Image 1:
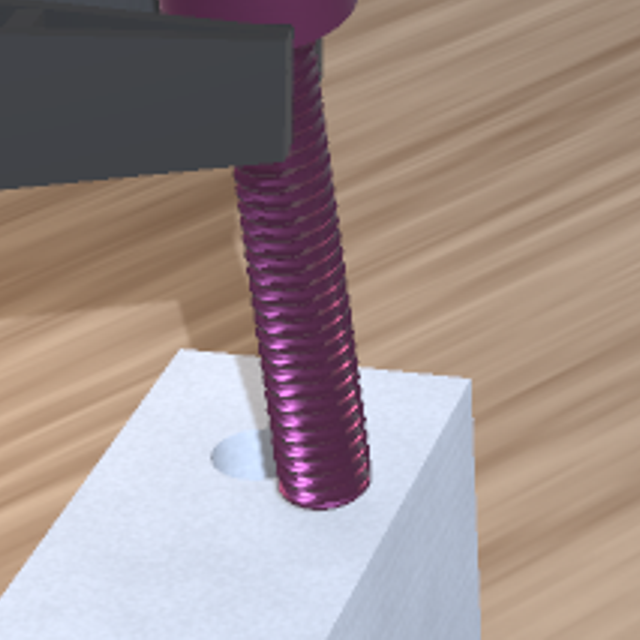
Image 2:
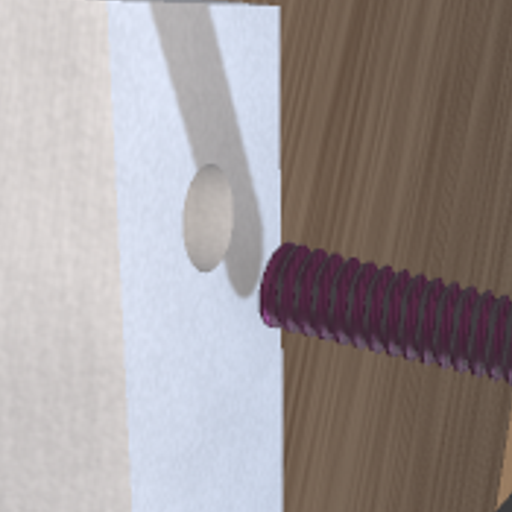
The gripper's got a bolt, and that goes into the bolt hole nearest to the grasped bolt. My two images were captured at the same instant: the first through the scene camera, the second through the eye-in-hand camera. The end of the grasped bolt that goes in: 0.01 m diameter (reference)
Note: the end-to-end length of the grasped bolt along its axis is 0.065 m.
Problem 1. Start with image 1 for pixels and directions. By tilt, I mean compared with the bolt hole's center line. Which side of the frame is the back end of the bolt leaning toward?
Left
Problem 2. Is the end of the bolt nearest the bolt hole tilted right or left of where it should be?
right
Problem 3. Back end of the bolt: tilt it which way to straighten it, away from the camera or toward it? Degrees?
Away from the camera, 7°
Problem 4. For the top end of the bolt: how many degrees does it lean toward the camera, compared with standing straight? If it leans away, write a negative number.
+7°
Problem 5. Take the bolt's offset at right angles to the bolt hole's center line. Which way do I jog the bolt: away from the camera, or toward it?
away
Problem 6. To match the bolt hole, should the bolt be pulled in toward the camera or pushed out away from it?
Pushed out
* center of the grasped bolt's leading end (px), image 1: (325, 483)
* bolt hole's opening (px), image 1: (261, 454)
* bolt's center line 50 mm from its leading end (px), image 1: (268, 68)
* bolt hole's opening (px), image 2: (209, 218)
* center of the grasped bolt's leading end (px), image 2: (277, 283)
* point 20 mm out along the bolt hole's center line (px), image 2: (409, 240)
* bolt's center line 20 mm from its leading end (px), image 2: (455, 326)
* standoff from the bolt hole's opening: 2.6 mm
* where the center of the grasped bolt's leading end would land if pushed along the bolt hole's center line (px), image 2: (253, 281)
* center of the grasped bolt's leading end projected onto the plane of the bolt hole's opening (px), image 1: (327, 505)
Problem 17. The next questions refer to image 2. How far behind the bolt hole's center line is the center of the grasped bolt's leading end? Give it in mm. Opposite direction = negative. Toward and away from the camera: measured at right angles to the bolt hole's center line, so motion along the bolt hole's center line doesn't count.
11.8
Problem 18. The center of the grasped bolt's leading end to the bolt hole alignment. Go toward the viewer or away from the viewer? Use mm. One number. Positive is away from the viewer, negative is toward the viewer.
-11.8
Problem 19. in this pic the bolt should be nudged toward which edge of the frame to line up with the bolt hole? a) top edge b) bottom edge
a
